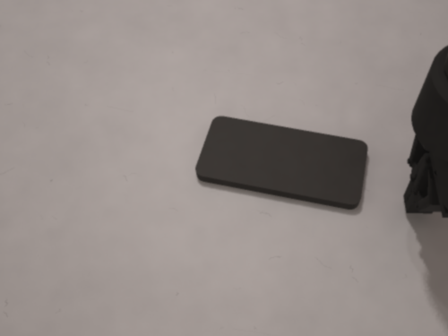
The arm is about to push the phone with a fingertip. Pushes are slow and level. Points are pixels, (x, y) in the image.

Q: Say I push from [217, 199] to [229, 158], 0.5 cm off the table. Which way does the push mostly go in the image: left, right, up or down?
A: up

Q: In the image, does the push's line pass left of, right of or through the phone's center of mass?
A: Left of it

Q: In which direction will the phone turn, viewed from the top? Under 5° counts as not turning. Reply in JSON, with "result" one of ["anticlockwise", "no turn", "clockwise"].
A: {"result": "clockwise"}
